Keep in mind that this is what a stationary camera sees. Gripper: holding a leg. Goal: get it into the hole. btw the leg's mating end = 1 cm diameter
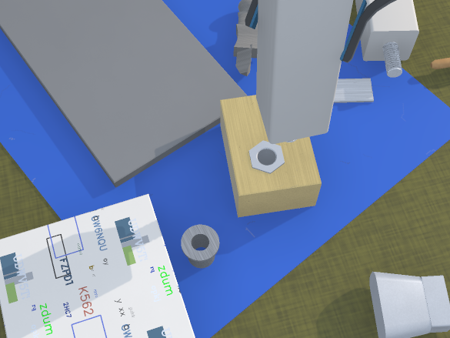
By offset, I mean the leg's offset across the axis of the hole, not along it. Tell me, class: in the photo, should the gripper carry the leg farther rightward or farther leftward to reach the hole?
It should carry it farther leftward.
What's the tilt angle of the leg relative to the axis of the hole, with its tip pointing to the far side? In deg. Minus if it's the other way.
0.7
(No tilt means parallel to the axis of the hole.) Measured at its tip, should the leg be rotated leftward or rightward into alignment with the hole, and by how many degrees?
Leftward, 1.9°
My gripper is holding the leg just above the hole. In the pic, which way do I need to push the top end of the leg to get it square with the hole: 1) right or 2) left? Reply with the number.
1
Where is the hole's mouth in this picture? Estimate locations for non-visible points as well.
[266, 156]
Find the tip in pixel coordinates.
[289, 135]
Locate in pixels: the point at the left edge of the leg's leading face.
[280, 134]
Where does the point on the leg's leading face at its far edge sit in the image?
[290, 127]
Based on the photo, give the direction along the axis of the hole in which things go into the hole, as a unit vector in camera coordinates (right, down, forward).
[0.02, 0.45, 0.89]
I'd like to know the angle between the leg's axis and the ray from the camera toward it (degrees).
30.7
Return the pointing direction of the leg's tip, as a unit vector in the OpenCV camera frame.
[0.06, 0.45, 0.89]
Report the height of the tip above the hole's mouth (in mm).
25
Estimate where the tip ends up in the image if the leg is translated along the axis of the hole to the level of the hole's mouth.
[285, 157]
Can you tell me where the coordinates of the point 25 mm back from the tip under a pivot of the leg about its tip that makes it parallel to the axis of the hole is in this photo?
[293, 109]
